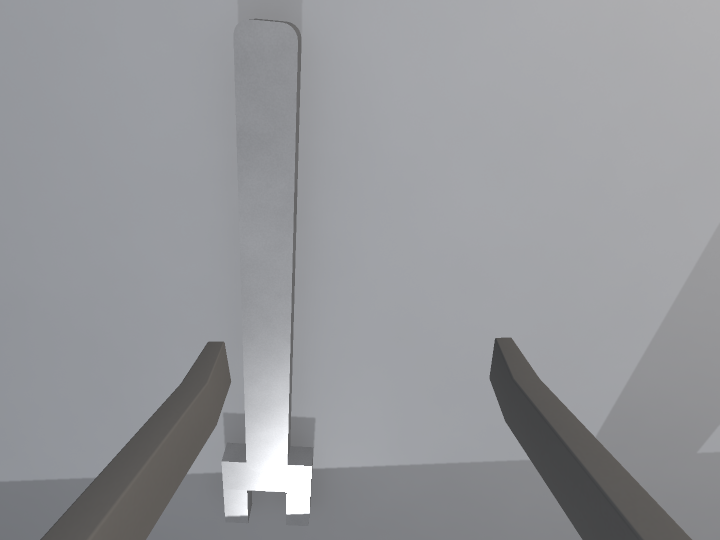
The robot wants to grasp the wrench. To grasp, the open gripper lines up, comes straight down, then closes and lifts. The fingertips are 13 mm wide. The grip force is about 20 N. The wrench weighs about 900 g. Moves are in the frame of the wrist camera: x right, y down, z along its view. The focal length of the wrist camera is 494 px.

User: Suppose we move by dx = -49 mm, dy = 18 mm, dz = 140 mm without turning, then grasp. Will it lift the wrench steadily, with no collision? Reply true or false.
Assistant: true

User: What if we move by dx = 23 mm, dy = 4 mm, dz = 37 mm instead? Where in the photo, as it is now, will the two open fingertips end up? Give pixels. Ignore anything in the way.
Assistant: (327, 355) and (531, 352)

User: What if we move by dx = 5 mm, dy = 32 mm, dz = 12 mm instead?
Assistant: (256, 468) and (496, 465)
